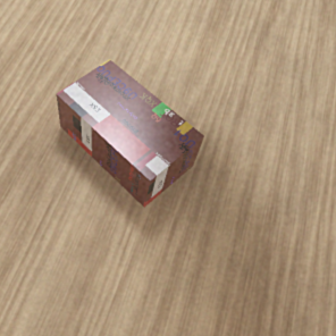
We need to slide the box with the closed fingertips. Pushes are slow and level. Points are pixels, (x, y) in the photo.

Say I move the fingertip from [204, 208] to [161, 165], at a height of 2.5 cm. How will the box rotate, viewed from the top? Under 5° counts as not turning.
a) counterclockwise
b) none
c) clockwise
b
